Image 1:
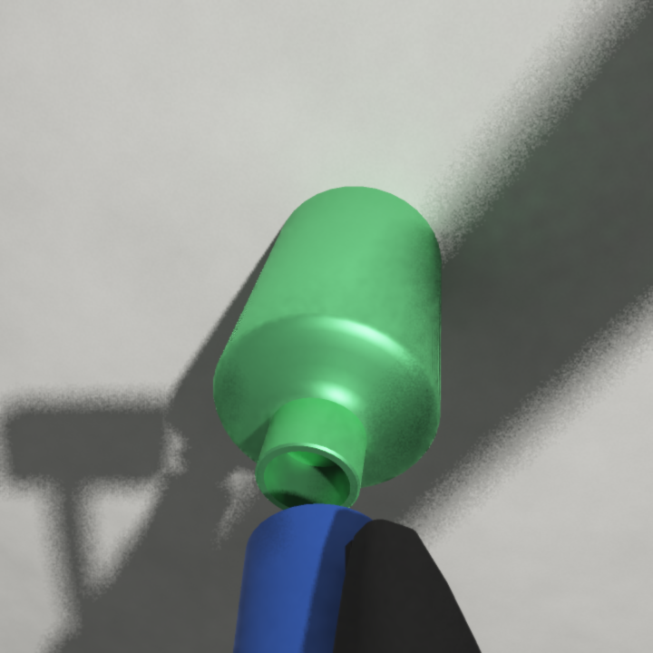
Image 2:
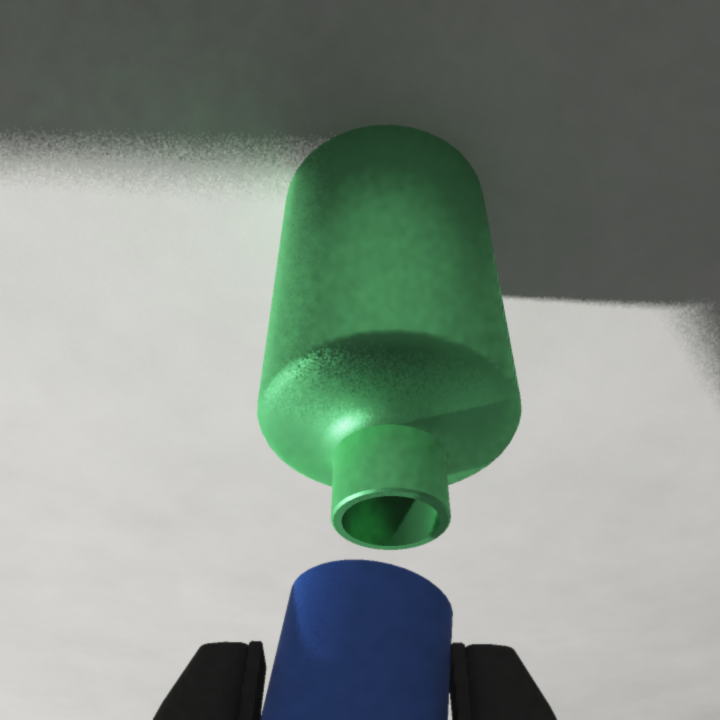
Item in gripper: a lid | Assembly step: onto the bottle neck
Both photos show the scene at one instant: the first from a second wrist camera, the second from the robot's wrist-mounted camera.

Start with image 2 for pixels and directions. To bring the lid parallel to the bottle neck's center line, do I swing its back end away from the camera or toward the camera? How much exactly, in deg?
6° away
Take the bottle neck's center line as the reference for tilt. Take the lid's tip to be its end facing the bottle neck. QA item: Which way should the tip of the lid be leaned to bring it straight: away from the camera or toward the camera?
The tip should be leaned 6° toward the camera.
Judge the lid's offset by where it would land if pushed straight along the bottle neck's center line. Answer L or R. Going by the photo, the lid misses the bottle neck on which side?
L
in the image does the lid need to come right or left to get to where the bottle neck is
right
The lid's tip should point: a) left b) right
a
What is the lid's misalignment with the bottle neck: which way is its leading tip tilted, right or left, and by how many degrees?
Right, 7 degrees
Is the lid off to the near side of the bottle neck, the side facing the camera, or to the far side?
near
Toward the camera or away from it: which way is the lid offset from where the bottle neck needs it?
Toward
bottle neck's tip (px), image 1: (306, 483)
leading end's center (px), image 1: (318, 555)
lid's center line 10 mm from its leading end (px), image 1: (318, 606)
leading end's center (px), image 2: (370, 605)
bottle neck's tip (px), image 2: (390, 522)
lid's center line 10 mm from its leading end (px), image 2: (362, 669)
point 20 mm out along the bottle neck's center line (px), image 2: (393, 638)
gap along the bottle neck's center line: 16.5 mm
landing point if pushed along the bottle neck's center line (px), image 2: (371, 510)
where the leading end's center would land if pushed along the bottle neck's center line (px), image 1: (332, 482)
